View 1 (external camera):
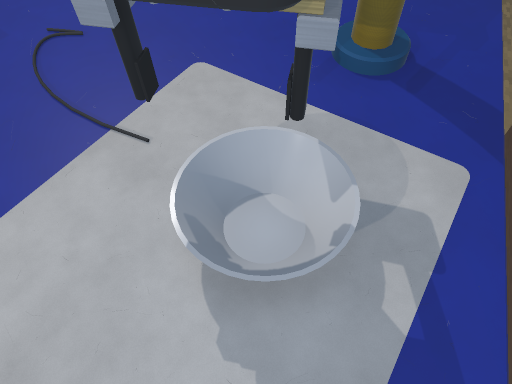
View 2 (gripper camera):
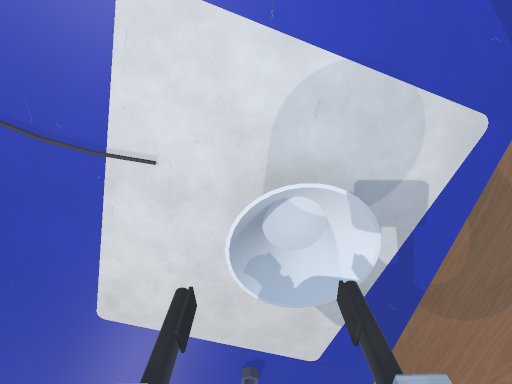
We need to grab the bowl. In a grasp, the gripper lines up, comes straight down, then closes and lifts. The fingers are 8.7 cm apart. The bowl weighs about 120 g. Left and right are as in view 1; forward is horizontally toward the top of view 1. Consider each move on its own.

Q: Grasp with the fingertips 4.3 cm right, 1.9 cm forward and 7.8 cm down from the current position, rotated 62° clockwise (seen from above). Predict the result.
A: It swings in the fingers, since they grip too far from its center of mass.

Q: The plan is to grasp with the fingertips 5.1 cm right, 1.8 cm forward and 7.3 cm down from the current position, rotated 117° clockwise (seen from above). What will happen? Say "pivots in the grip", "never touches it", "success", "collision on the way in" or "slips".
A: pivots in the grip
